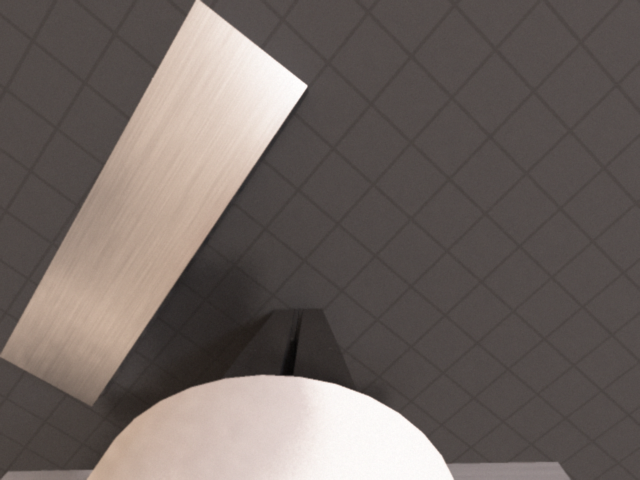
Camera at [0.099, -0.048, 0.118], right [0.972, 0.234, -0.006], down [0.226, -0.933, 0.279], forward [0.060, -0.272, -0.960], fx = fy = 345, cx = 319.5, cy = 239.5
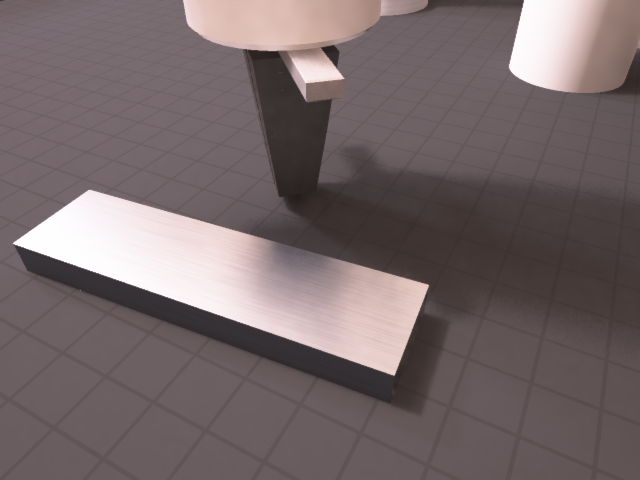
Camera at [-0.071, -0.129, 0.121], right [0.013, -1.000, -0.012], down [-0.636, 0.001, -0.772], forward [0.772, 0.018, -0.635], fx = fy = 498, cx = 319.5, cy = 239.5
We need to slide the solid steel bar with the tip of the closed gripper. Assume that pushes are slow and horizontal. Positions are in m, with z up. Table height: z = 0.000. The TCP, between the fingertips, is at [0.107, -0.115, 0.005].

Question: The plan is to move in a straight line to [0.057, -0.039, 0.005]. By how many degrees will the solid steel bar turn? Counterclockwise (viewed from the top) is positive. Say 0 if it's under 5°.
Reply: 28

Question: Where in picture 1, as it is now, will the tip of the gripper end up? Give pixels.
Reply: [191, 74]

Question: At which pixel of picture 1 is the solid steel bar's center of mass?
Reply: [145, 231]
